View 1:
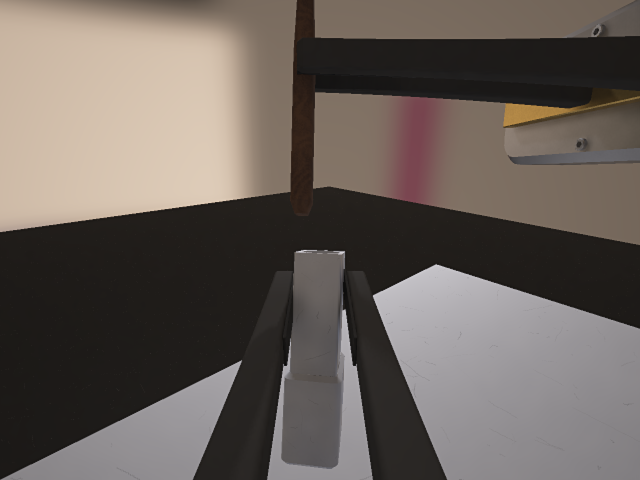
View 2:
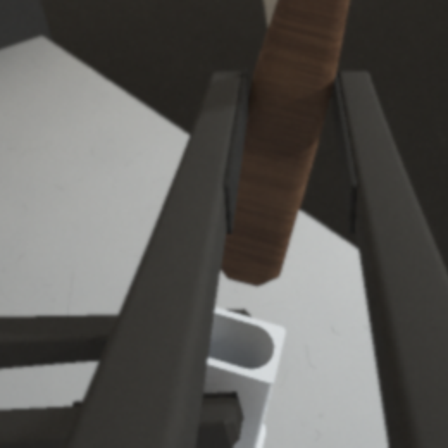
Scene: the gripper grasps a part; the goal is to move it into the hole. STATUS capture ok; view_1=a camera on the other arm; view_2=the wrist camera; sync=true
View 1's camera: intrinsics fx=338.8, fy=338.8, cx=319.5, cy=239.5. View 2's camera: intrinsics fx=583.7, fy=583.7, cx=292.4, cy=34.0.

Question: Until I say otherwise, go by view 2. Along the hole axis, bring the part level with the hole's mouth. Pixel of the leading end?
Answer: x=236, y=313
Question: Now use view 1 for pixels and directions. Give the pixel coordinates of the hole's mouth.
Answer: x=322, y=251
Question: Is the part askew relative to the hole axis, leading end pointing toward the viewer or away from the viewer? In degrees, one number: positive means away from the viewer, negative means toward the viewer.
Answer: -2
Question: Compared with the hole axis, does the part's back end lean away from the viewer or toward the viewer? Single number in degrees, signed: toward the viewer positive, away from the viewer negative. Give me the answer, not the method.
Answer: -2
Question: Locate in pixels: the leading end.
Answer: x=301, y=214
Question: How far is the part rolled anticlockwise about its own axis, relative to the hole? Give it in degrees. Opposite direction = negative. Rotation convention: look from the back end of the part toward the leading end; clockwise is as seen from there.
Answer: 4
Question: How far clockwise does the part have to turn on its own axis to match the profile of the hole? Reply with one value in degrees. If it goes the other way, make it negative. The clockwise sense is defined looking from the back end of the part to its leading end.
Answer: 4
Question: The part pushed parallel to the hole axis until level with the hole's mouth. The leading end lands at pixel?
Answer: x=300, y=250
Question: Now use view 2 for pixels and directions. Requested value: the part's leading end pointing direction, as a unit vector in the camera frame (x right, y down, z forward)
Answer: [-0.22, 0.90, 0.39]
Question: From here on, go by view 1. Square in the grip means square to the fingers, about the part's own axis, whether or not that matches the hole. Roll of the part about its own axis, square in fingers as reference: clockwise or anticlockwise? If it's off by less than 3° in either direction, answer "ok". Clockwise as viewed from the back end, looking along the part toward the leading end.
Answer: clockwise
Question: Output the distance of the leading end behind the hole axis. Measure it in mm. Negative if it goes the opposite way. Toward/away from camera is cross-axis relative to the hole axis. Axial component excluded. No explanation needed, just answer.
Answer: 1
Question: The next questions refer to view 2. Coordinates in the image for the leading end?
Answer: x=244, y=276
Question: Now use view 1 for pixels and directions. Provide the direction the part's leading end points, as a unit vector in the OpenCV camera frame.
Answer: [-0.02, 1.00, -0.03]
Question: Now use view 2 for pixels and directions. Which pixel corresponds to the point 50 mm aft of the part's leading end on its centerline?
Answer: x=291, y=88
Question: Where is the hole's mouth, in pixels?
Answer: x=230, y=339
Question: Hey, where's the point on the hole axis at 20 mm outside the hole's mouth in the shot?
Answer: x=243, y=275
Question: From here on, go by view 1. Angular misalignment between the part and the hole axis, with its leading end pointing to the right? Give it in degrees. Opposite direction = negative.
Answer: 1
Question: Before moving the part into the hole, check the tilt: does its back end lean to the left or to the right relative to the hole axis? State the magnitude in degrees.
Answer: left, 1°
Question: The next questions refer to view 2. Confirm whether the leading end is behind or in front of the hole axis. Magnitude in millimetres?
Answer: behind, 7 mm
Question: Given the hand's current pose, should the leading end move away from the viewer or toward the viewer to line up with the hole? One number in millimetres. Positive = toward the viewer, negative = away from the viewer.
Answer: 7
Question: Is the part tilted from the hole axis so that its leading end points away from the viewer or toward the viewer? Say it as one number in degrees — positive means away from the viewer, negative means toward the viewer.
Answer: -1
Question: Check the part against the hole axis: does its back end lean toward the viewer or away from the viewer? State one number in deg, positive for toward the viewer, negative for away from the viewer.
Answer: -1
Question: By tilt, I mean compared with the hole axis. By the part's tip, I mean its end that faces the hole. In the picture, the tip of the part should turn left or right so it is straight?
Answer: right
